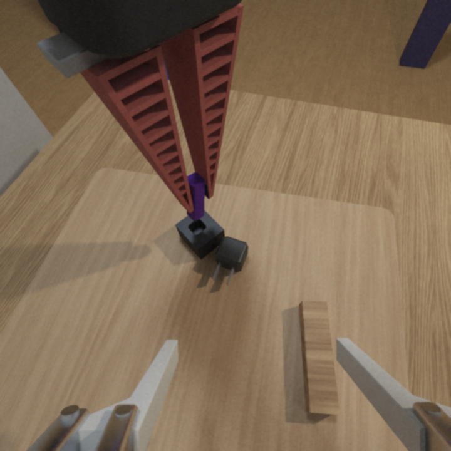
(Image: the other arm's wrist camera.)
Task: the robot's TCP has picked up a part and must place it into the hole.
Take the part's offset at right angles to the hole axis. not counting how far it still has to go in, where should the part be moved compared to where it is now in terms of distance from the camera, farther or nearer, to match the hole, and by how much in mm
farther, 3.5 mm
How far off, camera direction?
3.5 mm too close to the camera.
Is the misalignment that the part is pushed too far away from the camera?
No
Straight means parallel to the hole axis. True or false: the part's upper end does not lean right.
false
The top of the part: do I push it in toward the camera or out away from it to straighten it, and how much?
In toward the camera, 4 degrees
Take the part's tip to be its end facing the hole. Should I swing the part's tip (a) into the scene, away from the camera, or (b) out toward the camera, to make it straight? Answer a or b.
a
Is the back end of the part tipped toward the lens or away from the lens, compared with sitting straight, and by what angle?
Away from the lens, 4°
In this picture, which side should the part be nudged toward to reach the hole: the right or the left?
It should be nudged toward the left.
